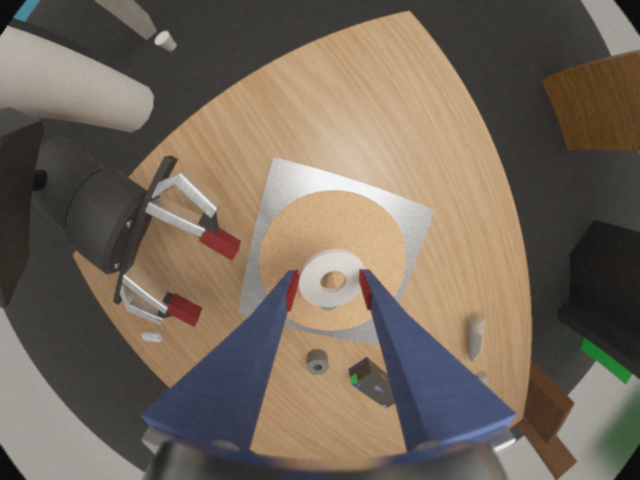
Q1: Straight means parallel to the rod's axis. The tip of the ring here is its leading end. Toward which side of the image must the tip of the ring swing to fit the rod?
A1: Right
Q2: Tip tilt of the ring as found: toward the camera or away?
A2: As found, the tip is tilted 15° toward the camera.
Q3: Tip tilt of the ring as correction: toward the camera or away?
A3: As correction, the tip should be tilted 15° away from the camera.
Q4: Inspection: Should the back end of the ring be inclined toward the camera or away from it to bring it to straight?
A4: The back end should be inclined 15° toward the camera.
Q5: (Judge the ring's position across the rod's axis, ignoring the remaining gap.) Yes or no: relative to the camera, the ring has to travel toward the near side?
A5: No
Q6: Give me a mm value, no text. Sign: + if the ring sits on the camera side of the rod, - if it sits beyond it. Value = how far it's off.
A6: 23.3
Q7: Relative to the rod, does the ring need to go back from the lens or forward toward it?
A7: Back from the lens, 23.3 mm.
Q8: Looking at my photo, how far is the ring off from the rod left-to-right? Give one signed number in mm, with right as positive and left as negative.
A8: +5.2 mm
